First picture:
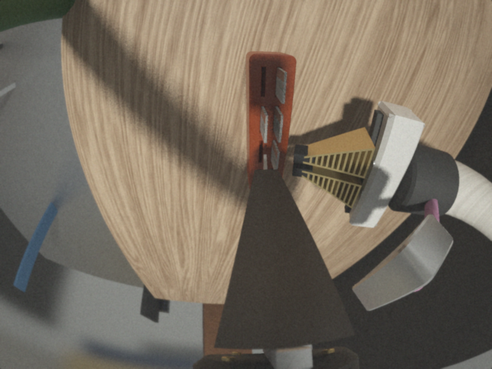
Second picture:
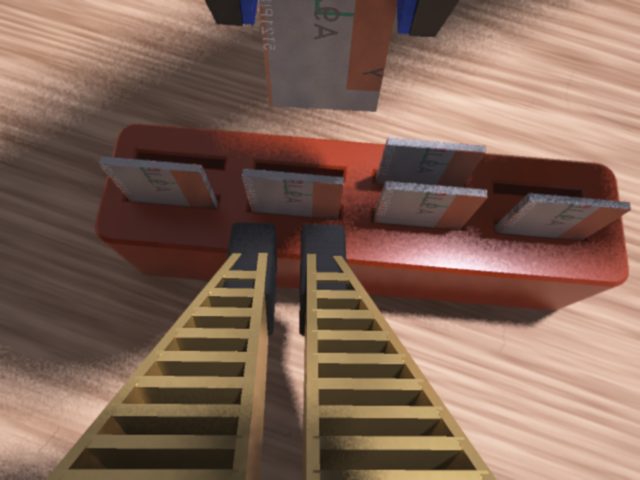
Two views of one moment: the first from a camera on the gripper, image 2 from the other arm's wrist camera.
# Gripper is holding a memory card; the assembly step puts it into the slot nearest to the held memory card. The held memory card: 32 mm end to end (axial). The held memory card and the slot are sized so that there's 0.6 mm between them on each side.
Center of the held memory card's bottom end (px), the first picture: x=264, y=166
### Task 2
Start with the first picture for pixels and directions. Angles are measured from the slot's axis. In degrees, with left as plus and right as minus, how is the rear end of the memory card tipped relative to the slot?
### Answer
+7°
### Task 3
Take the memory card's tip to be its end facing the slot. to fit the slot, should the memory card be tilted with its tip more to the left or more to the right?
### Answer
left
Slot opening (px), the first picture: x=261, y=152
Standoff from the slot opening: 29 mm
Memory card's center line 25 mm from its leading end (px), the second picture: x=327, y=8
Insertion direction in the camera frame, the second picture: [-0.03, 0.33, 0.94]
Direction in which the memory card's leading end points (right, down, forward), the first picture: [0.05, -0.69, 0.72]
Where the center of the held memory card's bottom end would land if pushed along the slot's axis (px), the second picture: x=319, y=167
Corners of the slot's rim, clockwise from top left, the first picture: x=259, y=141, x=263, y=140, x=262, y=162, x=258, y=162
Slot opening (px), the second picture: x=299, y=170
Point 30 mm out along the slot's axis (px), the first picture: x=266, y=172
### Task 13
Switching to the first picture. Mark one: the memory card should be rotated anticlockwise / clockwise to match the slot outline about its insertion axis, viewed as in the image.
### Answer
clockwise
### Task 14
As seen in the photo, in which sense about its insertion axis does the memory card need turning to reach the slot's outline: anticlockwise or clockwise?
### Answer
clockwise
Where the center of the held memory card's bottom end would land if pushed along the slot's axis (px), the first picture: x=260, y=147
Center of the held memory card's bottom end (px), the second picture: x=322, y=106
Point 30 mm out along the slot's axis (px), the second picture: x=297, y=106
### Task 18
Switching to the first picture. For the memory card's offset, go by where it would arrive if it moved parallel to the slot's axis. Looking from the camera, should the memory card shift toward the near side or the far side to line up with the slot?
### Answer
Far side
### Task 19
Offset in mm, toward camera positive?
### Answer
6 mm
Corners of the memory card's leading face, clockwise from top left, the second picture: x=269, y=99, x=376, y=105, x=376, y=112, x=269, y=106
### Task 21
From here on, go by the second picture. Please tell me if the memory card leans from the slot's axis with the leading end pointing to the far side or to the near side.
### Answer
Near side
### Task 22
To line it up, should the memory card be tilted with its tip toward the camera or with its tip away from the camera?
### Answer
Tilt it 7° with its tip away from the camera.
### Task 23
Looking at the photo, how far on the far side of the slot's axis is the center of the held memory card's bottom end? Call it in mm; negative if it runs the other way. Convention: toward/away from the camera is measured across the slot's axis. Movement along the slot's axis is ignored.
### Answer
1
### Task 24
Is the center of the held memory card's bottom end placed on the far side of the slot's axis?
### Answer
Yes
